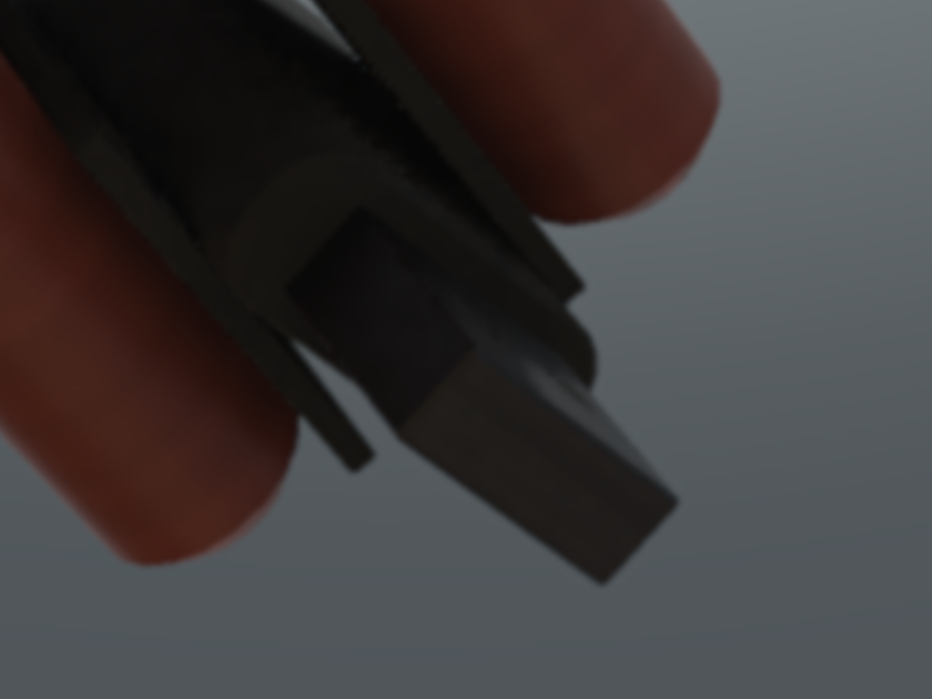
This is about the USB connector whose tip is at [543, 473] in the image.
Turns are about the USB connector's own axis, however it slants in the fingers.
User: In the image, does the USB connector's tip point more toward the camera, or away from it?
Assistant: Toward

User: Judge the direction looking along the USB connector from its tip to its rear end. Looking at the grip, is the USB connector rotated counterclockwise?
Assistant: Yes

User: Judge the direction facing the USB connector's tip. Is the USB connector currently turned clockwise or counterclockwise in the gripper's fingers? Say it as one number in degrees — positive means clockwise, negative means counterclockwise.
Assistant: -11
